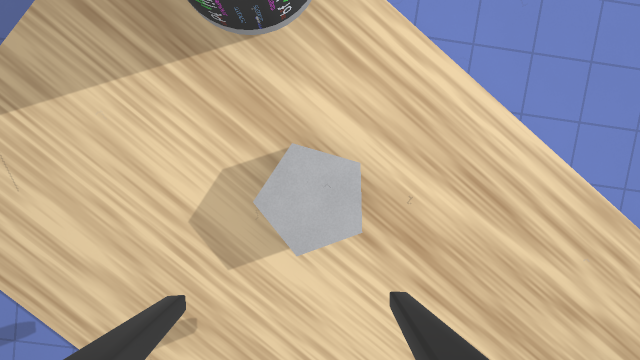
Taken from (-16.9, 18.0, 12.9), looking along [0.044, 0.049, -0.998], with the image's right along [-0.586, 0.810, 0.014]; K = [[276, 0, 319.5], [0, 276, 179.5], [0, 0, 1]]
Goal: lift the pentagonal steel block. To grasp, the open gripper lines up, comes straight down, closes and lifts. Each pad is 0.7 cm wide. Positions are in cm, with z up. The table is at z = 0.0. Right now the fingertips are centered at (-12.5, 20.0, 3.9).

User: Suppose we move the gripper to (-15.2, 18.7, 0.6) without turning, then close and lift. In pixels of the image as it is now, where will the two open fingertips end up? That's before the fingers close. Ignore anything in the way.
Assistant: (230, 200) and (383, 199)

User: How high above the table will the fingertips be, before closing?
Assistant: 0.6 cm

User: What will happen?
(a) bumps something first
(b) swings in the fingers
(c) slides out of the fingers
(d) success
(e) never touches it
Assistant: d
